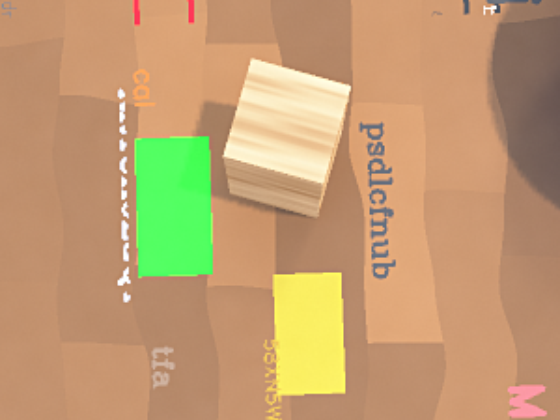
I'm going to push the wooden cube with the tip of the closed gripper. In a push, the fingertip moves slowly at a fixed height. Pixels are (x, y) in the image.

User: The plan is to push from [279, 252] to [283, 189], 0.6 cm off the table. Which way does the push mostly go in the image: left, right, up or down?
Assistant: up

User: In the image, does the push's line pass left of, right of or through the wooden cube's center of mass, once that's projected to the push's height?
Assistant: Through it

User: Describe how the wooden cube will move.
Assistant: It slides along with almost no turn.
